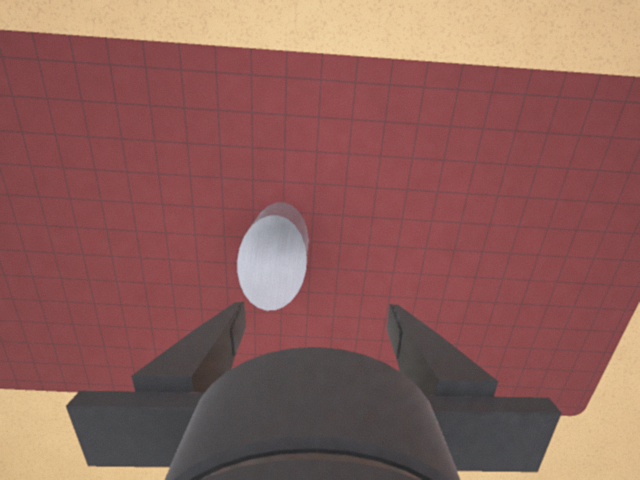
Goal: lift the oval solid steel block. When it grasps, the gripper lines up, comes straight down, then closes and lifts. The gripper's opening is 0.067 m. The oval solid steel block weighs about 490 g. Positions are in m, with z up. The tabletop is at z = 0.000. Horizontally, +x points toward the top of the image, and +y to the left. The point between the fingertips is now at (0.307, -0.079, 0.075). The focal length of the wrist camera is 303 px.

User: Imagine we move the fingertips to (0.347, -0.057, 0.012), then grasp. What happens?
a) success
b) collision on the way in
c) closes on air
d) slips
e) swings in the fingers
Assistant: d

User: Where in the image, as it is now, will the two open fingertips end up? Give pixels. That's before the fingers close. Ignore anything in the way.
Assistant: (228, 200) and (336, 202)
